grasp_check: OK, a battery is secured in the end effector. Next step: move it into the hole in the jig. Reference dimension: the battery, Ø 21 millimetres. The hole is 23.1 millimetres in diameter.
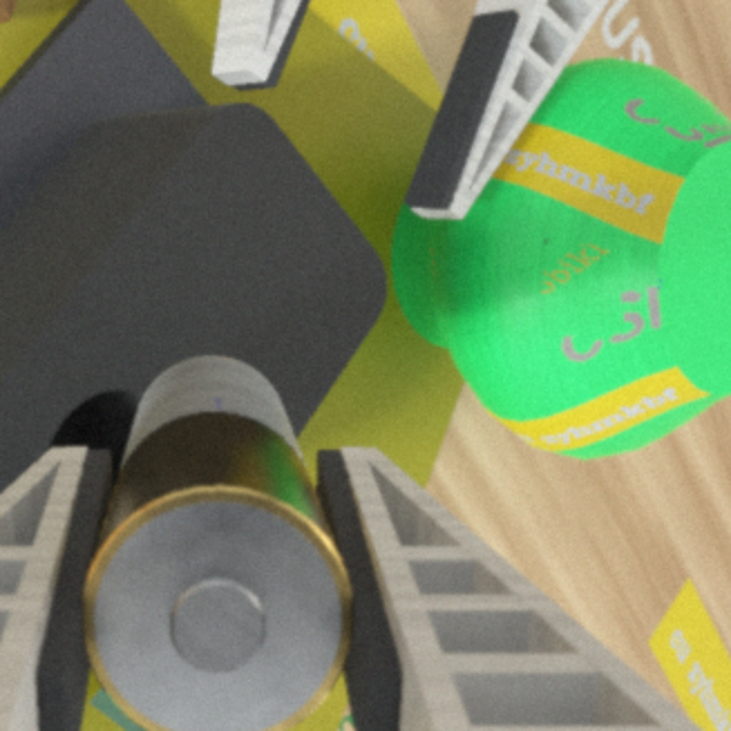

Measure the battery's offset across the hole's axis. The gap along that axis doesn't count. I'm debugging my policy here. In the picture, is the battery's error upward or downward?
Upward

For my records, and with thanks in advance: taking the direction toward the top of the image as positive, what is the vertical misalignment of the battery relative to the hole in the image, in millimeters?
+9.3 mm

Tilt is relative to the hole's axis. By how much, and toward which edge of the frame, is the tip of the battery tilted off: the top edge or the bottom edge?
13° toward the top edge

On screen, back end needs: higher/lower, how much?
Higher, 13°

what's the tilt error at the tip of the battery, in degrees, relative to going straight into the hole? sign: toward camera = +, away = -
-33°

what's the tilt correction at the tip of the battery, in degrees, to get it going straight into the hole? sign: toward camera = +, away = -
+33°

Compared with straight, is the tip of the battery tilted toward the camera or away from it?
The tip is tilted 33° away from the camera.

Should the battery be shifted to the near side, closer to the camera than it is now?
Yes
